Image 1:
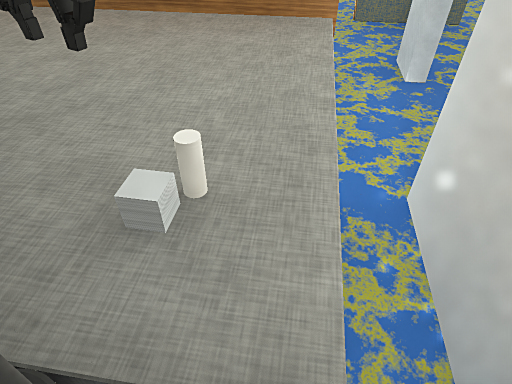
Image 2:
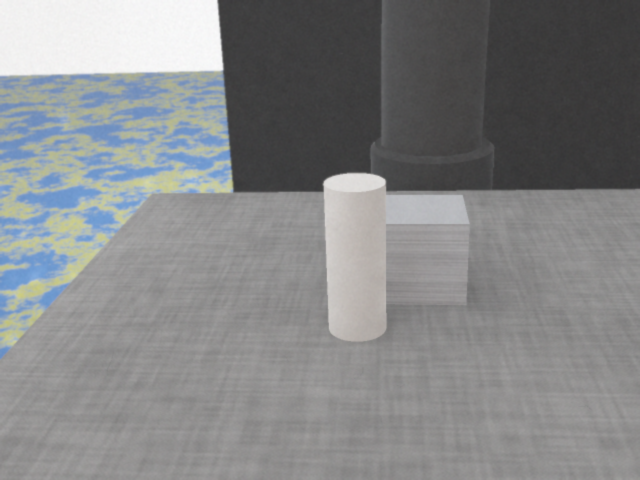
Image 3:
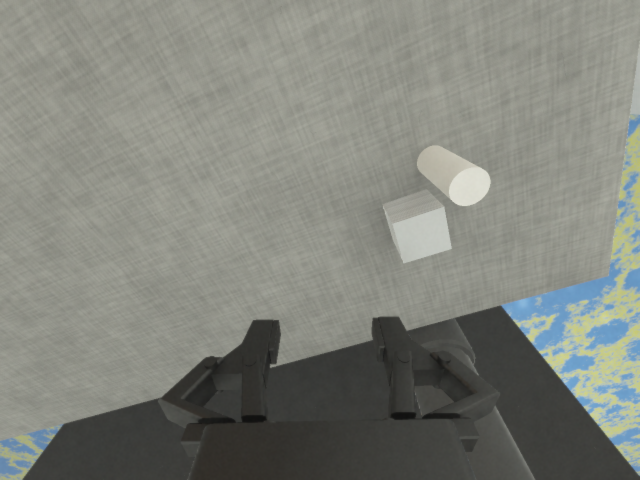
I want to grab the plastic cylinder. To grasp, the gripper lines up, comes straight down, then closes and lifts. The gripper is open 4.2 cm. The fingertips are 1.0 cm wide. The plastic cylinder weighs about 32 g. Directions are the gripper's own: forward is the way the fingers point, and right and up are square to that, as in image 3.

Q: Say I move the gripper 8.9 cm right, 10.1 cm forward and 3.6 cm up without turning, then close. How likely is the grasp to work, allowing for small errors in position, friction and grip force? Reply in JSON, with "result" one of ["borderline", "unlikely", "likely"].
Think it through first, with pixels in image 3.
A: Open fingertips: [418, 177] and [478, 175]
Their height above the table: 4.8 cm
Way in: clear.
The fingers overlap it by 2.0 cm from their tips.
Width at the pads: 2.6 cm
Once gripped, the pads press on it head-on.
Weight: about 32 g
Center of mass: [448, 172], 0.1 cm horizontally from the middle of where it's gripped
The pads can hold that.
Answer: {"result": "likely"}

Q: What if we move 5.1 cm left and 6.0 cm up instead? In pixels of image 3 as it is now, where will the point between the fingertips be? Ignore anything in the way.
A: [178, 207]

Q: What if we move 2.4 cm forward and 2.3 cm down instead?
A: [325, 321]

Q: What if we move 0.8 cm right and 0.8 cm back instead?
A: [344, 339]

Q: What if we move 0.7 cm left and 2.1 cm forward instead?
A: [311, 295]
